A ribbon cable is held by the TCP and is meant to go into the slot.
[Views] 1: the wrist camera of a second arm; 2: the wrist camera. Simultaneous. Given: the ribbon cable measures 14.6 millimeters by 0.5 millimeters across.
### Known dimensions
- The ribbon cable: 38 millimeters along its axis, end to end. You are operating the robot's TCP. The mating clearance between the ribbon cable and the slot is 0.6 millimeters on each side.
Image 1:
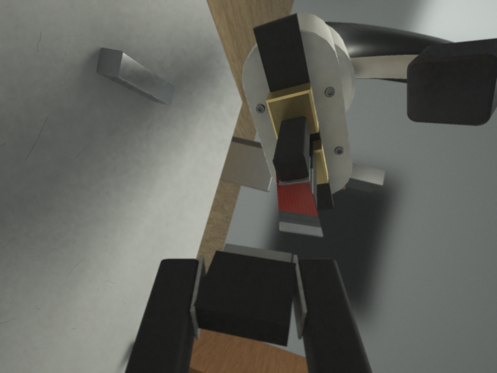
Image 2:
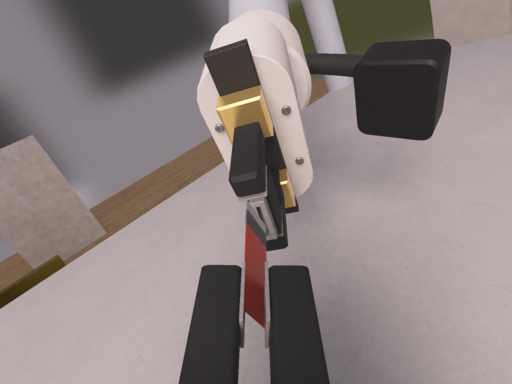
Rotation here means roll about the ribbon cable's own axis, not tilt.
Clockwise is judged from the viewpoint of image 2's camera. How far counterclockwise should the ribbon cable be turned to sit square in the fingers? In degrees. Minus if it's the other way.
-26.9
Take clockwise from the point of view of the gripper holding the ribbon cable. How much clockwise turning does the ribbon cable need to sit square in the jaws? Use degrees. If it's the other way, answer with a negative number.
+26.9
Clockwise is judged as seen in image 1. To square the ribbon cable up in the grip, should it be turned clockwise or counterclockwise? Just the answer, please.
counterclockwise
